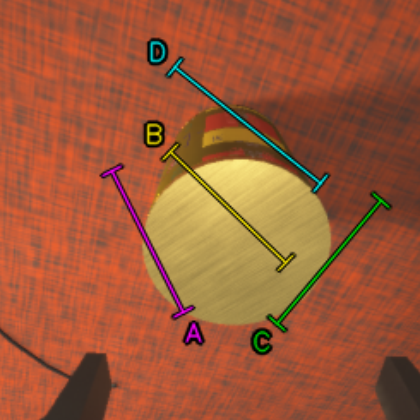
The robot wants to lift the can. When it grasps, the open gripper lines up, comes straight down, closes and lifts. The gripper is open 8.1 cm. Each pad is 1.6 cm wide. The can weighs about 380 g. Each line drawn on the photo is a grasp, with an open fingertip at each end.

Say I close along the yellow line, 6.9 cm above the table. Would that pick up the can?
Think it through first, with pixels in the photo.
Open fingertips: (170, 151) and (285, 262)
Way in: clear.
The fingers overlap it by 4.1 cm from their tips.
Width at the pads: 7.3 cm
Once gripped, the pads press on it head-on.
Weight: about 380 g
Center of mass: (231, 200), 0.2 cm horizontally from the middle of where it's gripped
The pads can hold that.
Answer: Yes.
